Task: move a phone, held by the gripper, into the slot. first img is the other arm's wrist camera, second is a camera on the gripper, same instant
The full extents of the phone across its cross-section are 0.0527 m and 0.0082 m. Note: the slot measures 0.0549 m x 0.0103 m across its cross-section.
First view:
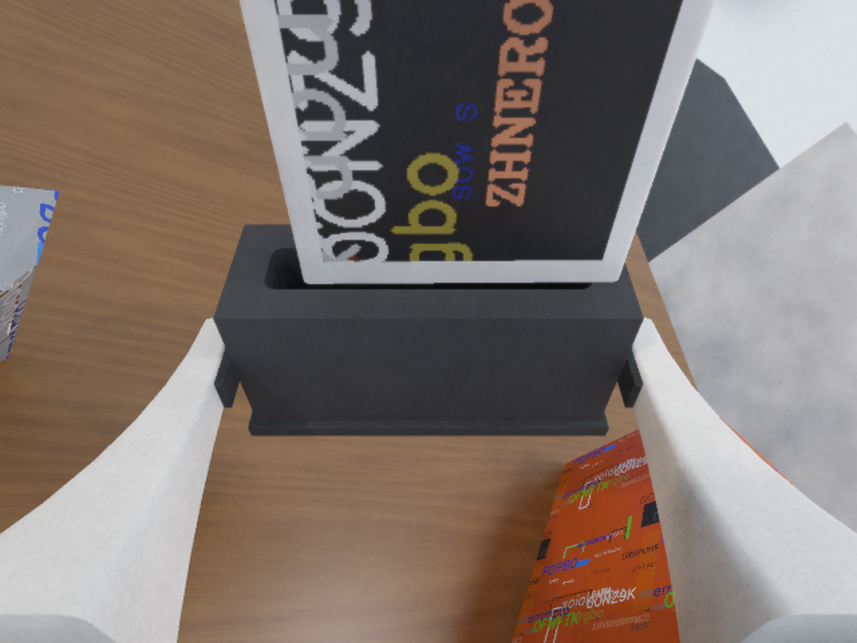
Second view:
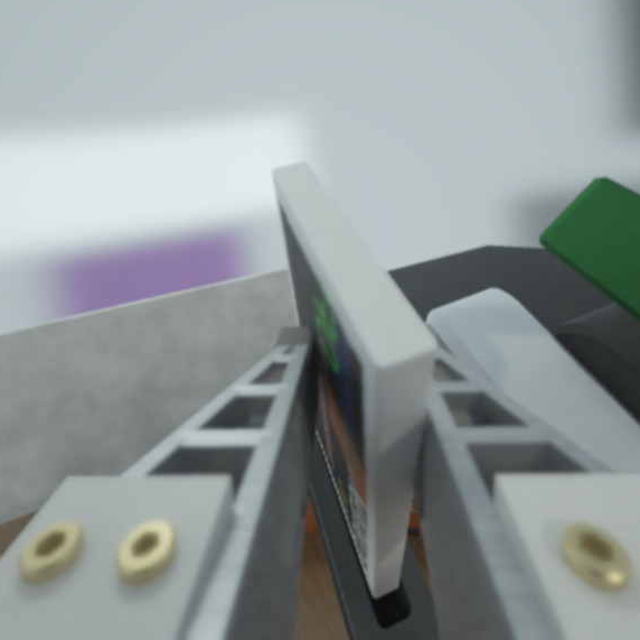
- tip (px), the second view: [351, 495]
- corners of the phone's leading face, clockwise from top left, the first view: [309, 251], [609, 249], [620, 282], [302, 284]
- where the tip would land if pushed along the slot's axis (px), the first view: [460, 267]
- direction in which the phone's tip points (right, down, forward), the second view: [0.07, 0.79, 0.61]
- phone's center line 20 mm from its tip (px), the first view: [466, 165]
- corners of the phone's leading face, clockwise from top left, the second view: [314, 427], [334, 419], [400, 586], [374, 599]
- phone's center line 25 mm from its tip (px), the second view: [348, 462]
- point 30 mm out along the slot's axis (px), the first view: [428, 100]

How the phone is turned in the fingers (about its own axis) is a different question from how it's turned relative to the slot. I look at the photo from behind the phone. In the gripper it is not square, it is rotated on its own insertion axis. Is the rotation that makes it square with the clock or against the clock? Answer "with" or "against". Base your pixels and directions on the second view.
with

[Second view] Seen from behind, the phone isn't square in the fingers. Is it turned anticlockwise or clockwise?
anticlockwise

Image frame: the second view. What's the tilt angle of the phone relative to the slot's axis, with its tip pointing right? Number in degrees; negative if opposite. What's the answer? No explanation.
0
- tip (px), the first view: [460, 266]
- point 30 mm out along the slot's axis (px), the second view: [356, 473]

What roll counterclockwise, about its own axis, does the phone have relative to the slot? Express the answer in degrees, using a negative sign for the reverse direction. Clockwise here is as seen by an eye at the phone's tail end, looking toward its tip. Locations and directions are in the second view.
1

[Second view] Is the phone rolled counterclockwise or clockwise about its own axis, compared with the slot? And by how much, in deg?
1° counterclockwise
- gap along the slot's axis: 0.1 mm

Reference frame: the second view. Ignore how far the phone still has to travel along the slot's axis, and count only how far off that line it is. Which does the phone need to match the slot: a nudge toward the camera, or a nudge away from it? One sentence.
It needs a nudge toward the camera.
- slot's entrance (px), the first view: [428, 267]
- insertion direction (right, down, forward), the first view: [0.00, 0.66, 0.75]
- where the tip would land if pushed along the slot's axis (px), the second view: [351, 495]
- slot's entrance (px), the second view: [358, 513]
